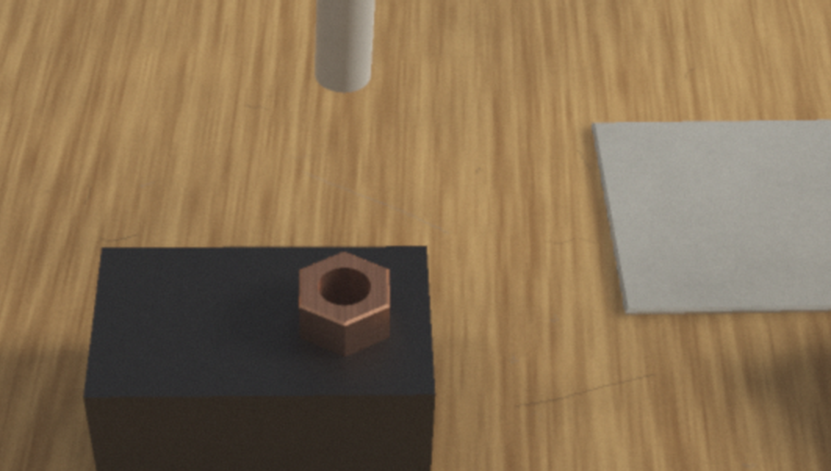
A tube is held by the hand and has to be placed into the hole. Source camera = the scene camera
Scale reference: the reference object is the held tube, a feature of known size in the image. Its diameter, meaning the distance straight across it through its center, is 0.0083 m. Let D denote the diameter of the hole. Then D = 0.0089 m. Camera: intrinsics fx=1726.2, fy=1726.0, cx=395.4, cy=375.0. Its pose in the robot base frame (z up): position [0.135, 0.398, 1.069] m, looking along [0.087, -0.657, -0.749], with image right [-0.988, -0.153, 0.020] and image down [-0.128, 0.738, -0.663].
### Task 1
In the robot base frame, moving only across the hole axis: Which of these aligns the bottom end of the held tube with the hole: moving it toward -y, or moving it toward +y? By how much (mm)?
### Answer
0.2 mm -y
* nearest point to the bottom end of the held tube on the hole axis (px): x=343, y=73
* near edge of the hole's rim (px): x=344, y=305
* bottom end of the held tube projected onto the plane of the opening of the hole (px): x=343, y=286
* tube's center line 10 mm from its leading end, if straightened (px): x=342, y=18
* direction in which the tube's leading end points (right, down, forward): [-0.06, 0.63, 0.77]
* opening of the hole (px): x=344, y=286
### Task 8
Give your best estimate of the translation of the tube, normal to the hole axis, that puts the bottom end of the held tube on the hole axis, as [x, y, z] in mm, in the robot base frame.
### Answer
[-0.2, -0.2, 0.0]
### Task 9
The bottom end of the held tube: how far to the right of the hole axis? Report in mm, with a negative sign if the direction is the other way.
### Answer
-0.2
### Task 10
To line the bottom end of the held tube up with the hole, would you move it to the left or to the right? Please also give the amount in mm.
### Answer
0.2 mm right
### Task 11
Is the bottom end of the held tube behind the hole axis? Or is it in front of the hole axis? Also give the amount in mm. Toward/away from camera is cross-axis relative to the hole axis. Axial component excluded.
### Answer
0.1 mm in front
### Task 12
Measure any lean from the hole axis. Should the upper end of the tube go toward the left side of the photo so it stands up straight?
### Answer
Yes
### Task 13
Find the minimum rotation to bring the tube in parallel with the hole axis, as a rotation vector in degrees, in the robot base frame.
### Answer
[2, 2, 0]
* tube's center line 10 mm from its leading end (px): x=344, y=20
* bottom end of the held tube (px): x=342, y=73
